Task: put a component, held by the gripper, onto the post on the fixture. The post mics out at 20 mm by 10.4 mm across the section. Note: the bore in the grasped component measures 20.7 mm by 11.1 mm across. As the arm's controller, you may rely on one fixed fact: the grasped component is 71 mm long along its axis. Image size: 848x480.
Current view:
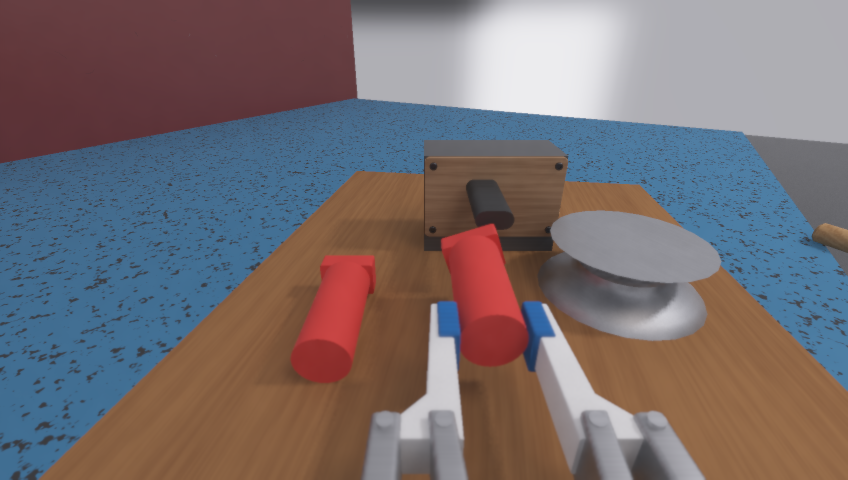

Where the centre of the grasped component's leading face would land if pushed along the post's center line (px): (471, 243)
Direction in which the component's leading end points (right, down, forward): [0.00, -0.46, 0.89]
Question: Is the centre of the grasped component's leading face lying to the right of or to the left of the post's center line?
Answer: Left
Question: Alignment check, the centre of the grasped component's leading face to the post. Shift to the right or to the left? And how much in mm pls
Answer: 15.1 mm right
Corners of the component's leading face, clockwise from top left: (440, 238), (493, 222), (502, 253), (450, 268)
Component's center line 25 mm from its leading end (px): (477, 271)
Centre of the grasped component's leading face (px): (471, 246)
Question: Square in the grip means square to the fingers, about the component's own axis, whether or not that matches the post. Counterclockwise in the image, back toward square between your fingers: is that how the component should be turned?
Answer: No
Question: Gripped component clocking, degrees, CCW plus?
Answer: +19°
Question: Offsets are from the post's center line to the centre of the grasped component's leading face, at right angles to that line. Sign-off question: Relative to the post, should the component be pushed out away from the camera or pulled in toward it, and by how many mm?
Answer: In toward the camera, 9.0 mm
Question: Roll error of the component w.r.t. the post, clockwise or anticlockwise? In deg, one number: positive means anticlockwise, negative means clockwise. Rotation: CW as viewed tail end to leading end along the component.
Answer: 19
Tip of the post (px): (494, 220)
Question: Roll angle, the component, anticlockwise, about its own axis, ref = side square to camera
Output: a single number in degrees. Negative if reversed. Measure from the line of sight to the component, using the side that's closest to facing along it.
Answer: 4
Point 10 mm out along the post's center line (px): (498, 229)
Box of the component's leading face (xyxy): [440, 222, 502, 268]
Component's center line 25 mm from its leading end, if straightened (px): (477, 271)
